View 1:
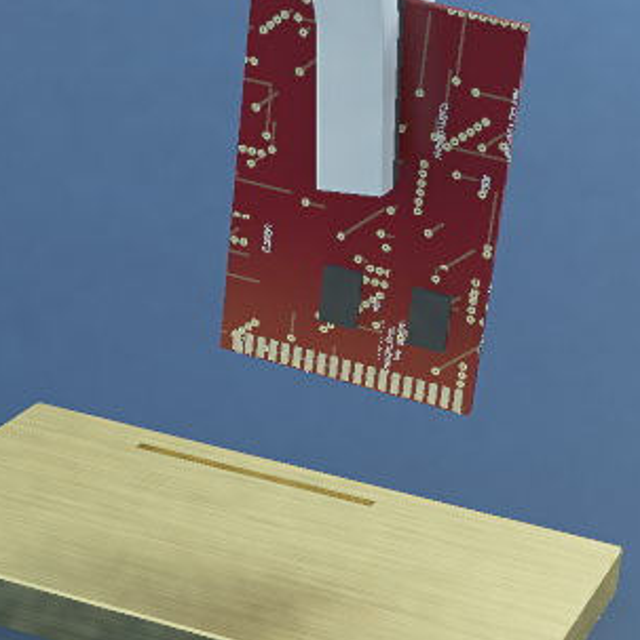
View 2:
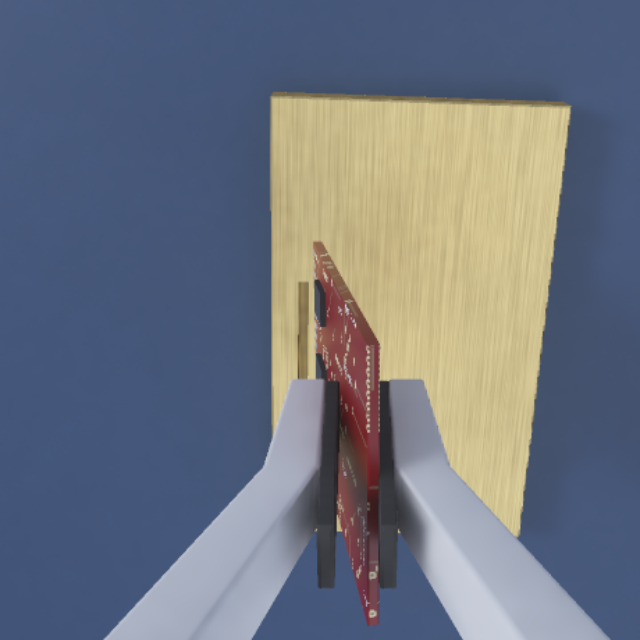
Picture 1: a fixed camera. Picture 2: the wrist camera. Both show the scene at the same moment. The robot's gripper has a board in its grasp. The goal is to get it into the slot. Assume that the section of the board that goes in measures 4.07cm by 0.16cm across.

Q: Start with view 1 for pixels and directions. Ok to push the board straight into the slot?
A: No. Tilt the board's tail end 9° away from the camera, pivoting on its leading end. Move the board 13 mm left and 9 mm away from the camera. Then slide it straight in.
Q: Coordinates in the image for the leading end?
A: (343, 379)
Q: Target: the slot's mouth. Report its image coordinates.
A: (253, 473)
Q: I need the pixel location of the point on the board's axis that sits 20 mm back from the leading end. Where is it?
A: (357, 264)
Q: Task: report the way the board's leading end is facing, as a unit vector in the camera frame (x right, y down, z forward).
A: [-0.09, 0.87, 0.48]
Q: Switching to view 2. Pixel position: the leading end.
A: (319, 343)
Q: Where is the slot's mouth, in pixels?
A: (302, 369)
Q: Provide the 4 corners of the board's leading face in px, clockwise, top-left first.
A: (312, 242), (321, 241), (324, 436), (317, 437)
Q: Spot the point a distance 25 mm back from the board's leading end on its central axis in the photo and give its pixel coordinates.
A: (335, 388)
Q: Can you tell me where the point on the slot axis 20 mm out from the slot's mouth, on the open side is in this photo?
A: (297, 408)
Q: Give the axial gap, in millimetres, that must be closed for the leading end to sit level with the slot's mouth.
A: 21 mm
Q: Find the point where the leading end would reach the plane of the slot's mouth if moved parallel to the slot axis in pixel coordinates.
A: (322, 307)
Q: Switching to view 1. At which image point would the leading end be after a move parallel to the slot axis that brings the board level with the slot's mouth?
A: (330, 505)
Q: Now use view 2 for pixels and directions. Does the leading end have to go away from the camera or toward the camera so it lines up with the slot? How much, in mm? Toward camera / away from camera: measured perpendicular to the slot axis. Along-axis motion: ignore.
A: 15 mm away
